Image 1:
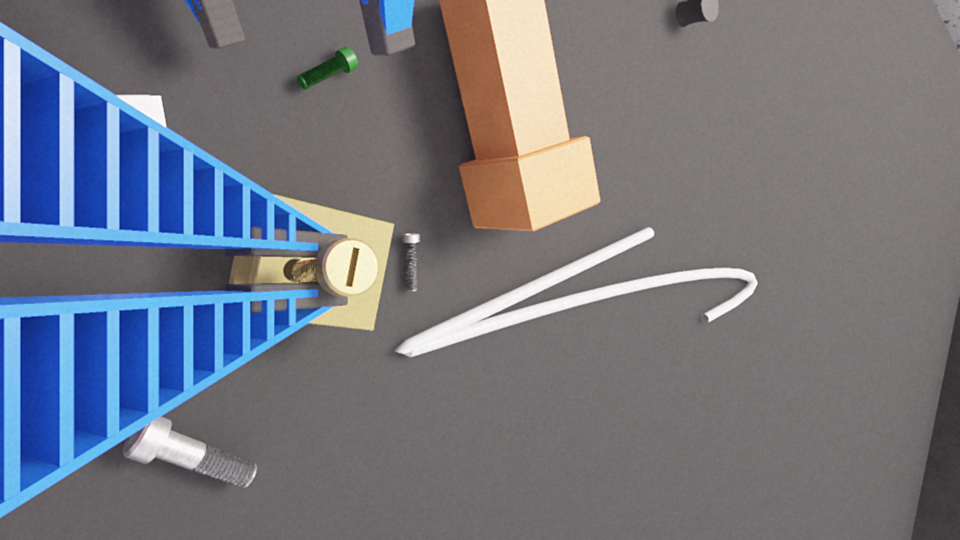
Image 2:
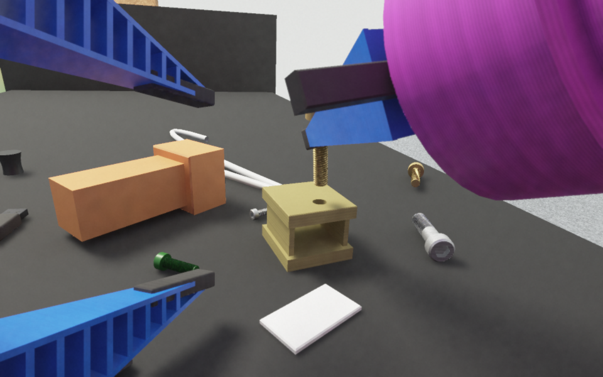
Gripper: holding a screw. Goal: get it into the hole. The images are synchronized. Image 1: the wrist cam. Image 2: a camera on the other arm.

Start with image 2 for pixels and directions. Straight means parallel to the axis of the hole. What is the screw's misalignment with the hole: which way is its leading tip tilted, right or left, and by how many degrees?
Right, 3 degrees
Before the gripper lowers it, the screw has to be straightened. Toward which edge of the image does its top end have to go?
Right
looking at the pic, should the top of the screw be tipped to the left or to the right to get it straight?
right
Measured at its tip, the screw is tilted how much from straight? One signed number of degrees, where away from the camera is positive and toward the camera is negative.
+7°
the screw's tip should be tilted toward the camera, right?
yes
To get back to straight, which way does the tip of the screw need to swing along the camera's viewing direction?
Toward the camera
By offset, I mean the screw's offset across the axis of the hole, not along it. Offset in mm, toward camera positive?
1 mm
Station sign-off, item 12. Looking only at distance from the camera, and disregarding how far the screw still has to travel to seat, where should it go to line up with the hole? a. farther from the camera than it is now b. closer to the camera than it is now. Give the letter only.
a
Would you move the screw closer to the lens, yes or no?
No
